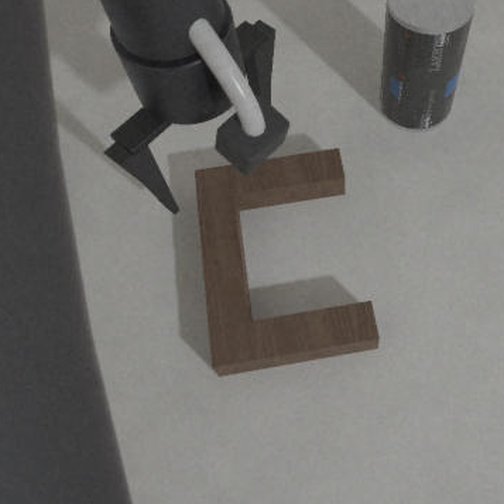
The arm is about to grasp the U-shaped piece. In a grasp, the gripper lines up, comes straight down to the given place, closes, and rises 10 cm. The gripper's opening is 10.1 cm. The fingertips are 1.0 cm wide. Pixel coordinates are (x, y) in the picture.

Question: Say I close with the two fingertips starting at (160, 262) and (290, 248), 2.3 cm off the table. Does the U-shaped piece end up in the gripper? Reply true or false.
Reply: true
